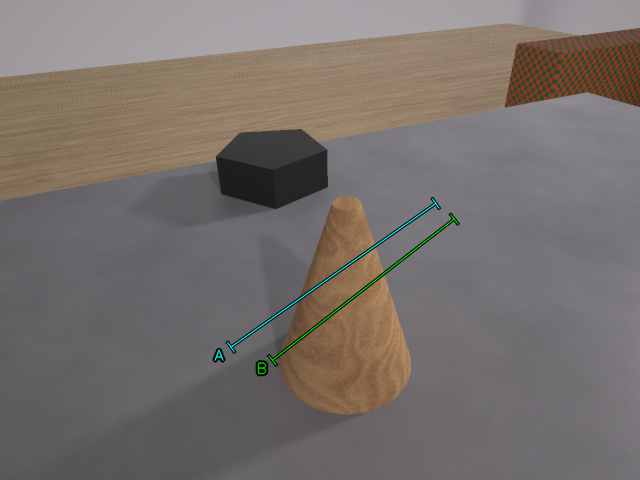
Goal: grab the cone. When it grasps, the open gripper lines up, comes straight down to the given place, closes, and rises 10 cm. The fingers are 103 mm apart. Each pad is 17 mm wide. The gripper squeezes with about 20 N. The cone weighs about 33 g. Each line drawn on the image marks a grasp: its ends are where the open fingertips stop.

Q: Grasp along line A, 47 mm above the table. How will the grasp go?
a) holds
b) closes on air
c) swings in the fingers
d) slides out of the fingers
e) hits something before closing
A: a
